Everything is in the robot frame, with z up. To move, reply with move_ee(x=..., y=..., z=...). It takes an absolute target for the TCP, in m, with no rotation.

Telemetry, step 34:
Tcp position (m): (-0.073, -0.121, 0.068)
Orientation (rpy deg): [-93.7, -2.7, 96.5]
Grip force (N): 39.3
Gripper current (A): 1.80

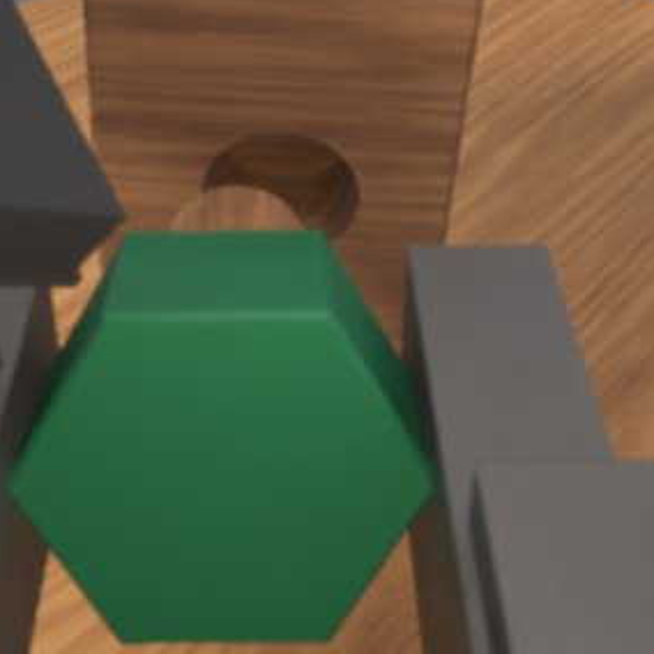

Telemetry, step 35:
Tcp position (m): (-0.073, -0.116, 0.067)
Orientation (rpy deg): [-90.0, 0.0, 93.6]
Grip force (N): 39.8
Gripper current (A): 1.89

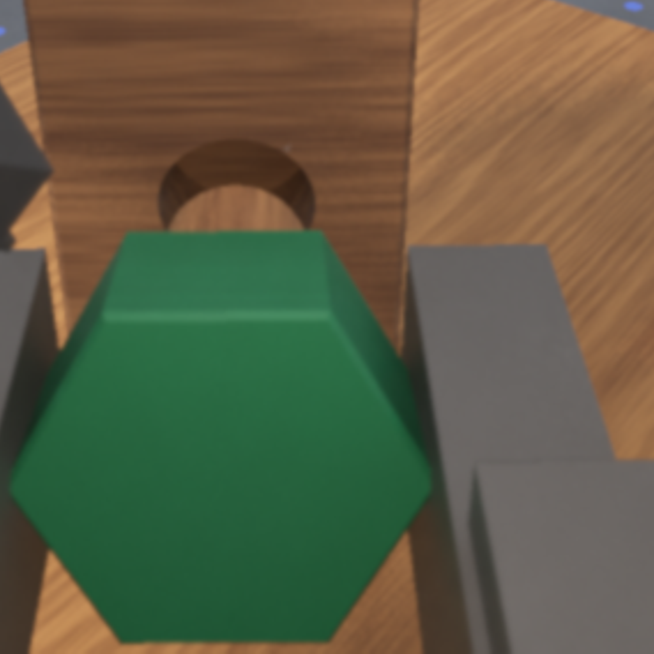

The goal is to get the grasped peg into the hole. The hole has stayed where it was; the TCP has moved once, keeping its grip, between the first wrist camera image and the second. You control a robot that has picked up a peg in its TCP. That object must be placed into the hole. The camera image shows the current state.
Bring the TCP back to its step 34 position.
move_ee(x=-0.073, y=-0.121, z=0.068)
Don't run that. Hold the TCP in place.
move_ee(x=-0.073, y=-0.116, z=0.067)
